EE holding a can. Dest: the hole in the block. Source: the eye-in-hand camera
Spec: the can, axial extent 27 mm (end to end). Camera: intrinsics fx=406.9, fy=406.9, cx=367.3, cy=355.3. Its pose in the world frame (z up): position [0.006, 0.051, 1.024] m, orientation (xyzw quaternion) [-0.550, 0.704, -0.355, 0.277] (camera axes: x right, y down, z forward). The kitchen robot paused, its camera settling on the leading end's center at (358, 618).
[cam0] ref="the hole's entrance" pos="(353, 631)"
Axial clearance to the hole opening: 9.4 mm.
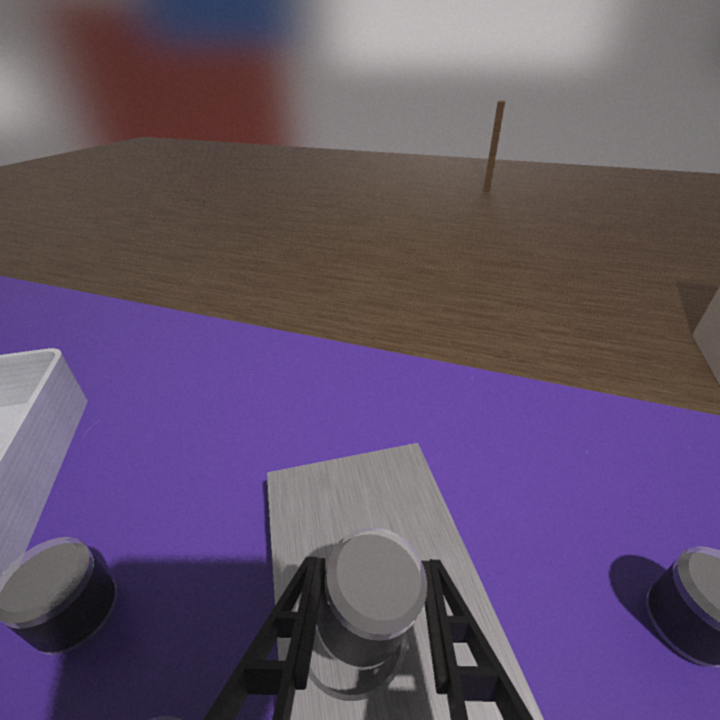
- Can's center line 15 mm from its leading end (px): (369, 594)
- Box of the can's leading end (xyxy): [321, 579, 394, 662]
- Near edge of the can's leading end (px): (360, 662)
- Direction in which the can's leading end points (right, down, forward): [-0.19, 0.78, 0.59]
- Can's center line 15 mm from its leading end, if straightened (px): (357, 593)
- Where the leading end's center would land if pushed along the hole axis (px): (358, 631)
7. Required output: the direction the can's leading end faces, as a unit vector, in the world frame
[0.06, 0.19, -0.98]
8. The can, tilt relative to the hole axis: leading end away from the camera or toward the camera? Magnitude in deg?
1 degree away
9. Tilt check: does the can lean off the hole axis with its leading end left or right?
Left
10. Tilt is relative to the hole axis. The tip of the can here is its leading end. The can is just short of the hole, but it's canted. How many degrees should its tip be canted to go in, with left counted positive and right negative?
-11°
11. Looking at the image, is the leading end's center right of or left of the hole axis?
Right
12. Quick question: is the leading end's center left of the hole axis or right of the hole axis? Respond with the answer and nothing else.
Right
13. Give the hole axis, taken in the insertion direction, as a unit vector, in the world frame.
[0.00, 0.00, -1.00]
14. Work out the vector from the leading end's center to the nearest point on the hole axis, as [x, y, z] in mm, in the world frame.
[0.4, 1.6, 0.0]
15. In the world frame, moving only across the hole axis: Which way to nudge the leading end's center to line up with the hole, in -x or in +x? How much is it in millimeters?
0.4 mm +x
